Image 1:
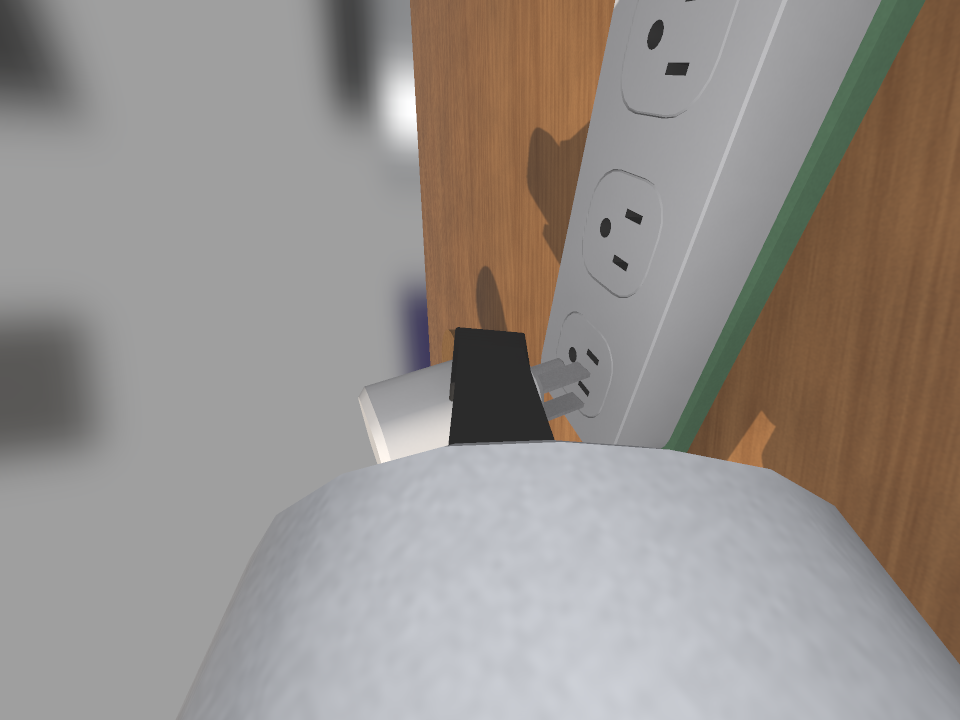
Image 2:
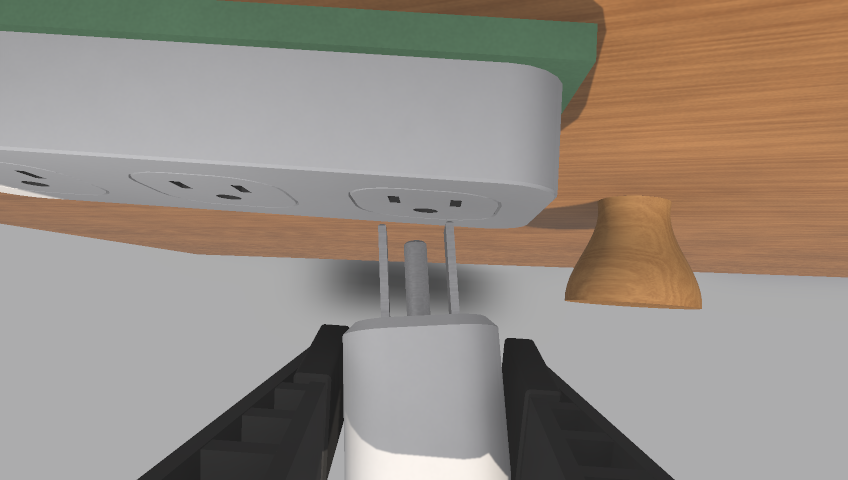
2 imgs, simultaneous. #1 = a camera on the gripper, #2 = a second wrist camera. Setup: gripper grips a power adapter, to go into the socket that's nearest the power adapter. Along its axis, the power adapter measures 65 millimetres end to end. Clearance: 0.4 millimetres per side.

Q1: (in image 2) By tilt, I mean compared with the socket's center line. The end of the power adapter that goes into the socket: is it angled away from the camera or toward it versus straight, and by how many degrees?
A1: Away from the camera, 9°

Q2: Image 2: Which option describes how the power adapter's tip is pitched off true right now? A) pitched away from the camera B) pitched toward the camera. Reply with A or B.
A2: A

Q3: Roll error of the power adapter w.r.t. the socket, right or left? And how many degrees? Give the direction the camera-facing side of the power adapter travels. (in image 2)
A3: 2° right

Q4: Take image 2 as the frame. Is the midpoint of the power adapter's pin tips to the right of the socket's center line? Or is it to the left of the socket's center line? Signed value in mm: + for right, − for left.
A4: -1.6

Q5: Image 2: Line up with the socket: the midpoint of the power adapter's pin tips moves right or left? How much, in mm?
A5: 1.6 mm right

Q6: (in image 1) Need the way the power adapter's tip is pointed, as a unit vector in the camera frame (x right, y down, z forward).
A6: [0.90, -0.28, 0.33]

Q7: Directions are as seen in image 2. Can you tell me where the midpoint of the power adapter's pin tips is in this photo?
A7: (415, 234)

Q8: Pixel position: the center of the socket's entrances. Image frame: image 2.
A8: (425, 205)

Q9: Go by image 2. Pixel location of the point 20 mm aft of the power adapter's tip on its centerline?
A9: (420, 334)

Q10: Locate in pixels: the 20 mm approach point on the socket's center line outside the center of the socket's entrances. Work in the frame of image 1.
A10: (526, 370)

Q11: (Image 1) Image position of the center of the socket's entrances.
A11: (580, 364)

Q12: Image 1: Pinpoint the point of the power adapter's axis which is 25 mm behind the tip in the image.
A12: (503, 399)

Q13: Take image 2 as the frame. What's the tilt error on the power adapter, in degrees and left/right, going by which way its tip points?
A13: 7° left

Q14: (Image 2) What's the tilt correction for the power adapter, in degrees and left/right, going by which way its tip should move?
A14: 7° right

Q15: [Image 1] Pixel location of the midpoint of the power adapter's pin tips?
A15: (571, 374)

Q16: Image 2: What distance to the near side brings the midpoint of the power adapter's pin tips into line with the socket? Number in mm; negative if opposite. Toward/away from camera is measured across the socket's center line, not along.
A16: -6.8

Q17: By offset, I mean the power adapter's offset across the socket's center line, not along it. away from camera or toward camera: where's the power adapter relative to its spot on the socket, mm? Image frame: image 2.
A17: toward camera, 6.8 mm

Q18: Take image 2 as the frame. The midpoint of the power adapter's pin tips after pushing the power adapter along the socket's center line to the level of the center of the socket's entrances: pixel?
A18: (417, 199)

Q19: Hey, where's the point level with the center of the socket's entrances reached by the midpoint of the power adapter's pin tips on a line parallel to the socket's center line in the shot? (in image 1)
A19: (591, 372)

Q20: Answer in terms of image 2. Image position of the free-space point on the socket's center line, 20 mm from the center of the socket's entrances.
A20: (418, 299)
